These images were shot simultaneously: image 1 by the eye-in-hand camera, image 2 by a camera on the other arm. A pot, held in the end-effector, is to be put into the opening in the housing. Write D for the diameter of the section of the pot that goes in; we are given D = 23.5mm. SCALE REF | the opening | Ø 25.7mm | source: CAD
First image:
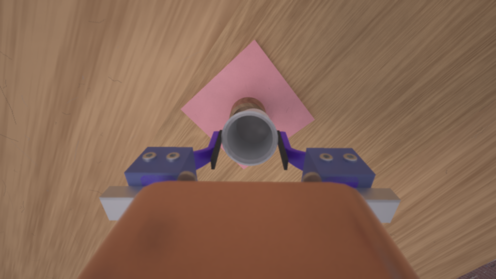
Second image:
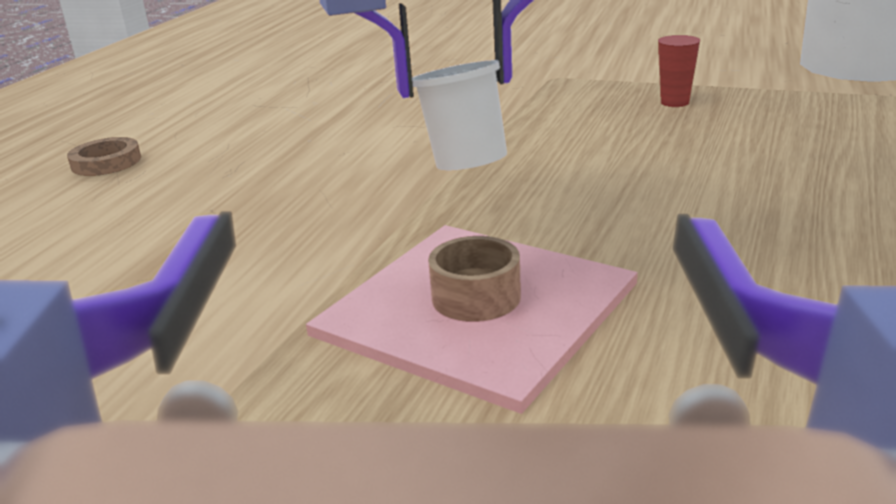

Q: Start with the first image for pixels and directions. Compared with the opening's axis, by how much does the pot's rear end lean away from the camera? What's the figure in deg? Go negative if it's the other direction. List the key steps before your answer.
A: If it were straight, the pot would be seen about 24° from end-on
It's seen about 13° from end-on
Its rear end leans 24 - 13 = 11° closer to the camera, so its leading end points farther from the camera
=> -11
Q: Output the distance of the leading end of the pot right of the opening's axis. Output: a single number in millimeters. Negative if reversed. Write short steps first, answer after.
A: Leading end at [253, 126], opening at [248, 121]
Gap along the axis ≈ 30.7 mm
Pushed straight in, it lands at [252, 110]
Its miss has a component of 4.8 px right
Scale that way ≈ 1.28 px/mm
Offset = 4.8 / 1.28 = 3.8 mm
=> 3.8
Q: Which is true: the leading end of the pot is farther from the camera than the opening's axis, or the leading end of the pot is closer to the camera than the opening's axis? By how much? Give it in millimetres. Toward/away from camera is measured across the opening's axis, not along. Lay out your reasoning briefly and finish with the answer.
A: The first image: leading end at [253, 126], opening at [248, 121]
The second image: leading end at [471, 159], opening at [473, 256]
Let g be the gap along the axis, d the offset away from the first image's camera, and s the offset to the right in the first image
s ≈ 3.7 mm
In the first image it looks 3.3 mm out along the axis: 0.38 g + 0.92 d - 0.03 s = 3.3
In the second image it looks 31.6 mm out along the axis: 0.88 g - 0.46 d + 0.13 s = 31.6
Solving: g = 30.7 mm, d = -9.0 mm
=> closer, 9.0 mm
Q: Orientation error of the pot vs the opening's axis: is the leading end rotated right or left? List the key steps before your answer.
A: Leading end at [253, 126]
20 mm back along its center line: [250, 134]
If it were straight, that would be at [253, 141]
The difference has a component of 3.1 px left
At about 1.83 px/mm, that's 3.1 / 1.83 = 1.7 mm
Its rear end leans asin(1.7 / 20) = 5° that way, so its leading end points right
=> right
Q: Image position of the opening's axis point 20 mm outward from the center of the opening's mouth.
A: [247, 132]
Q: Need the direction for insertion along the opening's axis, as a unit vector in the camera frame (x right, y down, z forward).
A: [0.01, -0.46, 0.89]
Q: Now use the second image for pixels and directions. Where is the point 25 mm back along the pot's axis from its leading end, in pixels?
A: [456, 83]
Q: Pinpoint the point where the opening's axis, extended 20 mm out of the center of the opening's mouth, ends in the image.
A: [470, 202]
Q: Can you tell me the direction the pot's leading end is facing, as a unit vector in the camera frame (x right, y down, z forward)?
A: [0.20, 0.93, 0.30]
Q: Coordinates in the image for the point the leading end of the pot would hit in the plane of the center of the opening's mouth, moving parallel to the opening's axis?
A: [476, 242]
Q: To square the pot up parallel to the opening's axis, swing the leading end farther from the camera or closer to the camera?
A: farther
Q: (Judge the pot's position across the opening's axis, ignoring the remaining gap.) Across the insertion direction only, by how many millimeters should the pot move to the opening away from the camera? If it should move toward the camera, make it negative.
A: -9.7 mm
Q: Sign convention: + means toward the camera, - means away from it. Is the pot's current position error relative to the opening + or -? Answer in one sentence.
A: The error is -.
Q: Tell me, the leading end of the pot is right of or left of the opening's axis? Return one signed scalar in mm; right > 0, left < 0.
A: 1.1
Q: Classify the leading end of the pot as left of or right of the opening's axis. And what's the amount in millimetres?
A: right, 1.1 mm
